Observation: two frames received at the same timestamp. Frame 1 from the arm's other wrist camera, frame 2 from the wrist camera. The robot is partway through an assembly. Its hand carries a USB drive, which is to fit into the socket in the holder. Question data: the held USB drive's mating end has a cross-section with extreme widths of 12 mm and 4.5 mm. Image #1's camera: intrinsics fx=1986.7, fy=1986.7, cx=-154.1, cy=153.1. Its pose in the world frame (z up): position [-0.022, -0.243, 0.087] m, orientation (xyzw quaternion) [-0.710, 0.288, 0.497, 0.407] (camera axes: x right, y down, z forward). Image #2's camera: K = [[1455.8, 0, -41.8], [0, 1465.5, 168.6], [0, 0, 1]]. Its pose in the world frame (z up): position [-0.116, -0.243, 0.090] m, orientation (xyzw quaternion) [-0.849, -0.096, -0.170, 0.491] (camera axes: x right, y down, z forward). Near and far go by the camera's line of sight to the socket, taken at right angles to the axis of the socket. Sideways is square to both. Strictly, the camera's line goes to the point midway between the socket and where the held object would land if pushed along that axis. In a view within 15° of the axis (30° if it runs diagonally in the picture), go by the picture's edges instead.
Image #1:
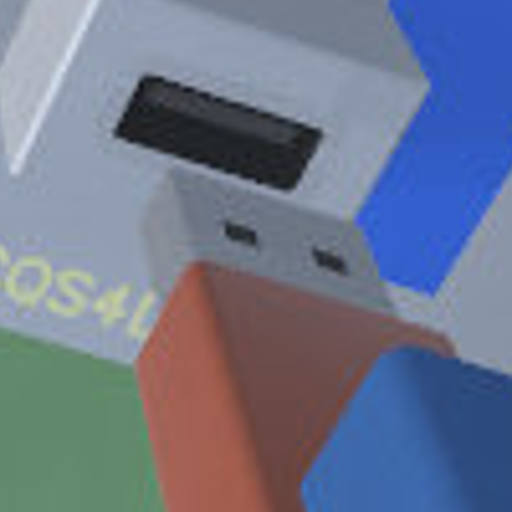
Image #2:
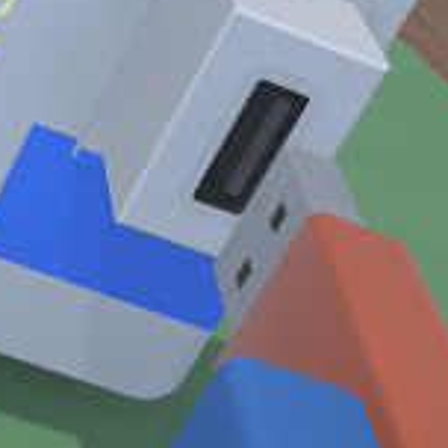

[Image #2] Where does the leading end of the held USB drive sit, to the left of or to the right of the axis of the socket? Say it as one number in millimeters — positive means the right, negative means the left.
0.0
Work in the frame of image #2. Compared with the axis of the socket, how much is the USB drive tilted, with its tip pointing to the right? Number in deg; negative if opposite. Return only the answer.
0
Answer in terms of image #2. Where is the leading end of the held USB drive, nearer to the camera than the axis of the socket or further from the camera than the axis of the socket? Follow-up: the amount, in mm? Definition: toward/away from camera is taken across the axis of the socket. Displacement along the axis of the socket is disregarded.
Nearer, 0.1 mm
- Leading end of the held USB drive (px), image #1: [248, 225]
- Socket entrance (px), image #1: [218, 133]
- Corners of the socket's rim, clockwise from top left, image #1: [142, 71], [327, 131], [292, 194], [110, 136]
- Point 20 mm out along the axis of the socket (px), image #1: [282, 322]
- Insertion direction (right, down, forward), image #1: [0.00, -0.50, 0.86]
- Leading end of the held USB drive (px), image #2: [273, 214]
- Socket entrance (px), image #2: [249, 149]
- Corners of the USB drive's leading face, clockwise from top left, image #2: [285, 141], [337, 161], [261, 283], [210, 265]
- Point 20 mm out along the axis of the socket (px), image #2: [299, 287]
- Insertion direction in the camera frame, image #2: [0.00, -0.50, 0.87]
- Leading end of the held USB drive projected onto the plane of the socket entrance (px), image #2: [249, 148]
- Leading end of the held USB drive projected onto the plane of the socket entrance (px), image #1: [217, 134]
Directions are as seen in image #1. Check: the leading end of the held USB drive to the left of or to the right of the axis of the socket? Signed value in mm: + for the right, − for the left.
-0.1
